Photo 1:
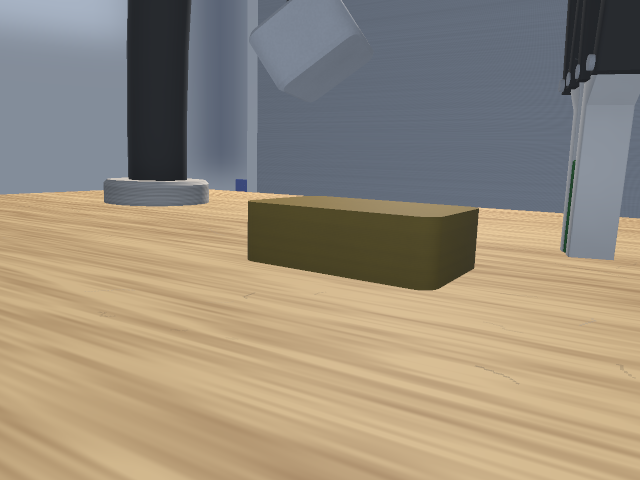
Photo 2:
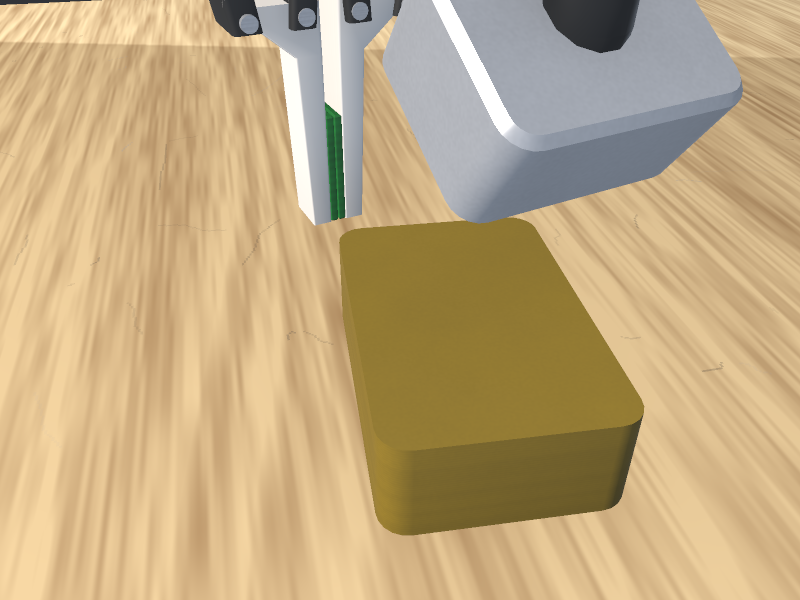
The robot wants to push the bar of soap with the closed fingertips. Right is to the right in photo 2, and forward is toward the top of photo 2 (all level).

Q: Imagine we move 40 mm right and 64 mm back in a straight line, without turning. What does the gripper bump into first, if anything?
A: The bar of soap
